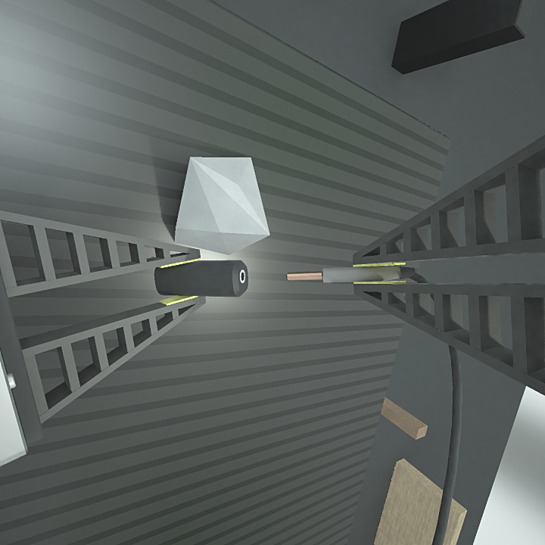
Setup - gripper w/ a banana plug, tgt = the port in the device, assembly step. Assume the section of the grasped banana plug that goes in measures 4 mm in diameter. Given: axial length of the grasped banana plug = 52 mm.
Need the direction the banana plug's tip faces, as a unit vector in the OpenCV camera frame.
[-0.97, 0.04, 0.26]
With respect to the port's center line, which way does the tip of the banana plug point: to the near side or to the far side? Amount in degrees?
near side, 1°
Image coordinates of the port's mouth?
(242, 276)
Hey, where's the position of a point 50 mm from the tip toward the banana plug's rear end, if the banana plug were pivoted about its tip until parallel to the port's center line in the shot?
(394, 277)
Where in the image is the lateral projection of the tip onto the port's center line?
(286, 276)
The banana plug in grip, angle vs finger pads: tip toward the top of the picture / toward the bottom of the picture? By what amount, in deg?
0°
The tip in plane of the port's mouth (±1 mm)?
no
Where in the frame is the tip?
(286, 276)
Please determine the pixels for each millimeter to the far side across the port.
0.8
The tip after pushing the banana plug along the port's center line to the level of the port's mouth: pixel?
(242, 276)
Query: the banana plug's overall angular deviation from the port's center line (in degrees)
3°
